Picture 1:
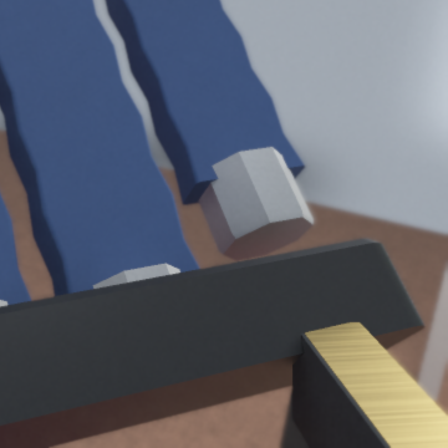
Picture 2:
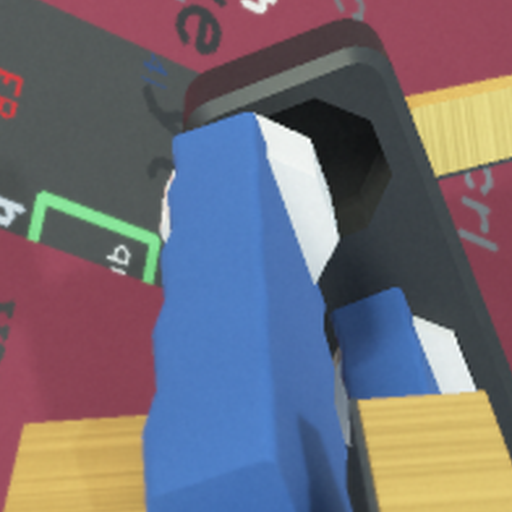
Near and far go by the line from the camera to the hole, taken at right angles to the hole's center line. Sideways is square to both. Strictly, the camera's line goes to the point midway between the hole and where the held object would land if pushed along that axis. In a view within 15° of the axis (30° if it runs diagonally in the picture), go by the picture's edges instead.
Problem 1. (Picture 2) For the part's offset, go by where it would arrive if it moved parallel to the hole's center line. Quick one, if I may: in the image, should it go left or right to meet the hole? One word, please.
right
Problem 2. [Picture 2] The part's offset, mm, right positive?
-8 mm
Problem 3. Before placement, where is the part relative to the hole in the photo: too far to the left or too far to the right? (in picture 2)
It's too far to the left.
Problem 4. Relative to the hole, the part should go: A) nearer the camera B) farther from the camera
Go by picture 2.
B
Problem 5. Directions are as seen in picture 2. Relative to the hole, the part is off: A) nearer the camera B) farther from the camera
A
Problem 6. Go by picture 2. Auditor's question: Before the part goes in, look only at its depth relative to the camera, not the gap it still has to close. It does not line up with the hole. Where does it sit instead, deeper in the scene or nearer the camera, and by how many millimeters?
Nearer the camera, 3 mm
